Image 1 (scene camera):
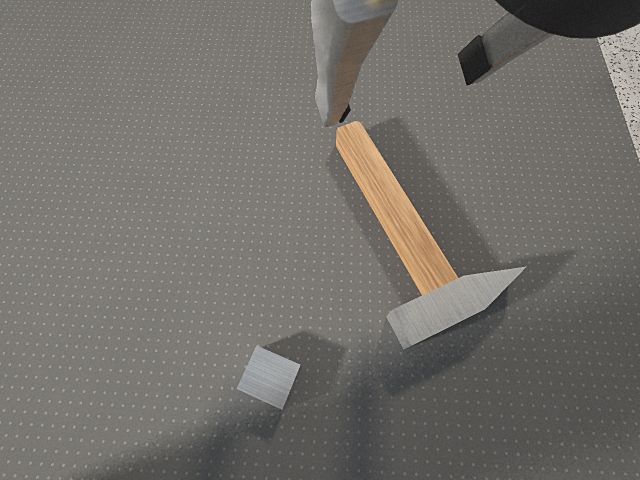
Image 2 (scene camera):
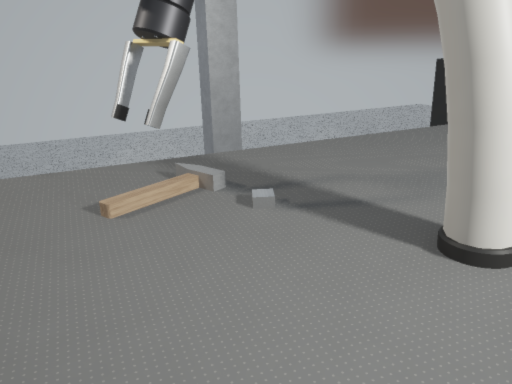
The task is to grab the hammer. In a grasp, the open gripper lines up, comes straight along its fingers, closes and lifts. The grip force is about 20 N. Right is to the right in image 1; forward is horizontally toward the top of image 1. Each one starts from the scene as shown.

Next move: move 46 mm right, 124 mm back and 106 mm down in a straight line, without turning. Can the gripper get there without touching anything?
No.

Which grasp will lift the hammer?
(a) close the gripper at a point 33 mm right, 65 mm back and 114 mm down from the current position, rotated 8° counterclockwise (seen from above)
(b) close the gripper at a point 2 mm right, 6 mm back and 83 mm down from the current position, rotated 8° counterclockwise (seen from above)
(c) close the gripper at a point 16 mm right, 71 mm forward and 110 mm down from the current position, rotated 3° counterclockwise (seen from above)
(a)

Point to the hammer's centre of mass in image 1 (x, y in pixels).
[441, 295]

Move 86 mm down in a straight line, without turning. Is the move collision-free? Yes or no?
Yes

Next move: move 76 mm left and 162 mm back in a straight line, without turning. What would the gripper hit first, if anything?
Nothing
